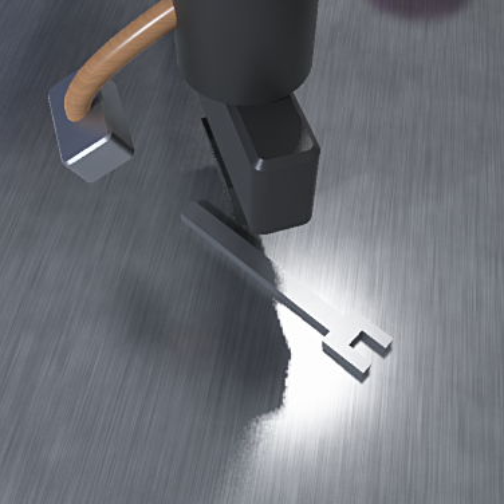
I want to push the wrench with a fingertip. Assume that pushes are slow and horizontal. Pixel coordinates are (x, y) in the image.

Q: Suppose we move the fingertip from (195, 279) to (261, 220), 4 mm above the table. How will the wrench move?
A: It slides, and turns clockwise by about 25° (seen from above).
